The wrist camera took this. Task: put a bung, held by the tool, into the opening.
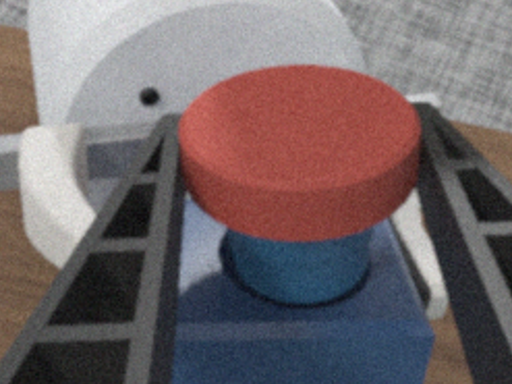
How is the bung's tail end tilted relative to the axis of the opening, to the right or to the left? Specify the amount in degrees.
Left, 7.0°

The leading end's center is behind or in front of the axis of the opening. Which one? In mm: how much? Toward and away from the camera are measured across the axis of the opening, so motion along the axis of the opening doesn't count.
In front, 2.3 mm
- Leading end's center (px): [300, 257]
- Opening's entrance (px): [294, 255]
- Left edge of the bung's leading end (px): [236, 253]
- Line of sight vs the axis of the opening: 51.2°
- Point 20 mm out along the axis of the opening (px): [306, 169]
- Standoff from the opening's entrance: 1.7 mm
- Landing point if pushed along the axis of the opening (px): [299, 264]
